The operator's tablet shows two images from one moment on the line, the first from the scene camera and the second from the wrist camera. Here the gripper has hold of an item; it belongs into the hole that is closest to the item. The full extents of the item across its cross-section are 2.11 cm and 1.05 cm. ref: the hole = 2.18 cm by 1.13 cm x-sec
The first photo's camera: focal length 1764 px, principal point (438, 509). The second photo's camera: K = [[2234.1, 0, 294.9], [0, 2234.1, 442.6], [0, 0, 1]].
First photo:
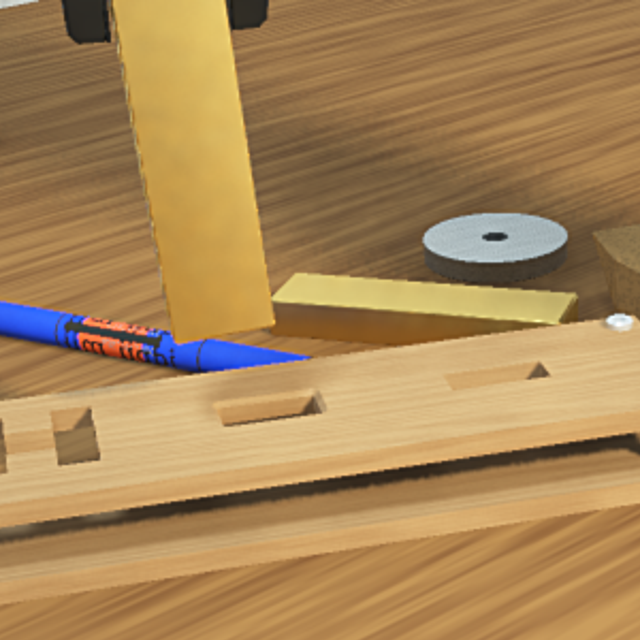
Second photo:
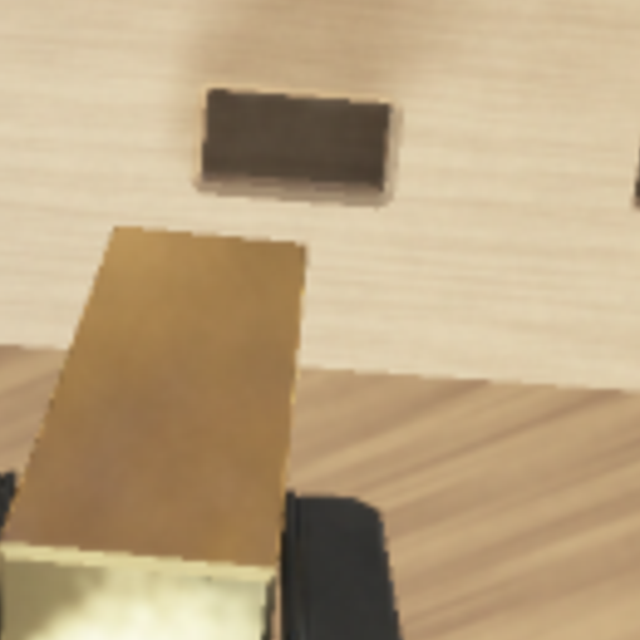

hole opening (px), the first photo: (269, 407)
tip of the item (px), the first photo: (222, 327)
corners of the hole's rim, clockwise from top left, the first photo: (216, 404), (313, 390), (323, 410), (223, 425)
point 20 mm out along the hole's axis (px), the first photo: (261, 322)
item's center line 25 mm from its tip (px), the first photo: (202, 213)
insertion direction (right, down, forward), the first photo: [0.04, 0.88, 0.48]
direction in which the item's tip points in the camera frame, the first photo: [0.10, 0.87, 0.48]
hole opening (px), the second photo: (296, 145)
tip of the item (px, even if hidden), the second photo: (207, 278)
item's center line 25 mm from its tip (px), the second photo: (190, 359)
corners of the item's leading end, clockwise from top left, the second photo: (119, 228), (302, 246), (295, 327), (114, 310)
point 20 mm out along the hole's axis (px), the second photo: (301, 195)
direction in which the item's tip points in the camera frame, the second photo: [0.03, -0.38, 0.92]
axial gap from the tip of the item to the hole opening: 23.6 mm
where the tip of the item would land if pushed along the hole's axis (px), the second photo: (209, 212)
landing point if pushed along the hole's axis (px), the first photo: (232, 430)
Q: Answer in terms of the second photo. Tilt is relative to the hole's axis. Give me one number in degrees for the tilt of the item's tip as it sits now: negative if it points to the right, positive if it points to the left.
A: -3°
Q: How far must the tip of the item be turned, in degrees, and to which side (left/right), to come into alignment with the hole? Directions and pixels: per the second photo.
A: 3 degrees, left
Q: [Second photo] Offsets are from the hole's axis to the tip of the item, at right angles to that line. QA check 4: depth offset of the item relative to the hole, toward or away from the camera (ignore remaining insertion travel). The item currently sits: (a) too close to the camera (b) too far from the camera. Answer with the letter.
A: b
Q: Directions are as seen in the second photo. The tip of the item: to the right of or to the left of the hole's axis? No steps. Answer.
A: left
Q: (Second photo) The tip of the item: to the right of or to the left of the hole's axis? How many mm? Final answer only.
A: 10.4 mm left
